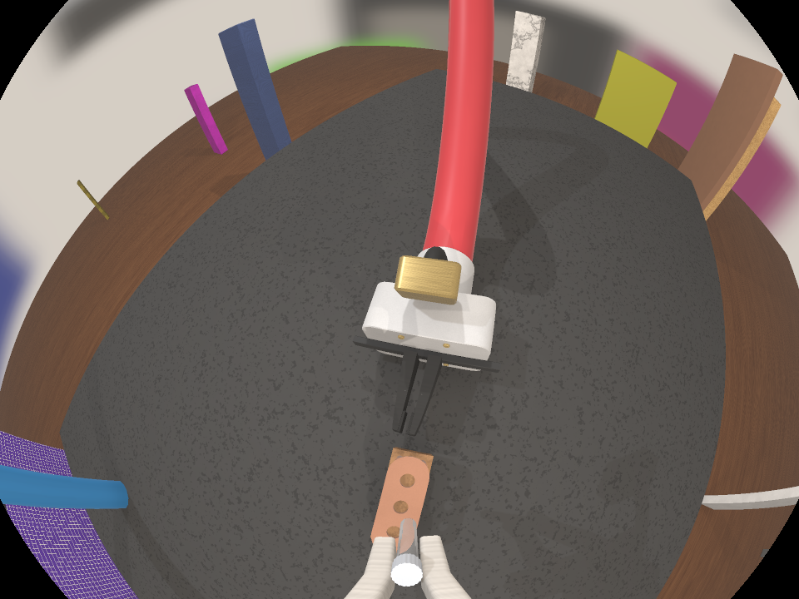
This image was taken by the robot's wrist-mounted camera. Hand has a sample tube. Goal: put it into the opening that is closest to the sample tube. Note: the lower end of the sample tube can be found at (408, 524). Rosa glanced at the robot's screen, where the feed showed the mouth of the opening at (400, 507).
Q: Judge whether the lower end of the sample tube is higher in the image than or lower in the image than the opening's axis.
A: Lower
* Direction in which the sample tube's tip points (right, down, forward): [0.04, 0.47, 0.88]
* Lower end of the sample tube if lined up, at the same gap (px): (398, 520)
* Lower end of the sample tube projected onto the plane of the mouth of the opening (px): (409, 510)
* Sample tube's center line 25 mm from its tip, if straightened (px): (407, 538)
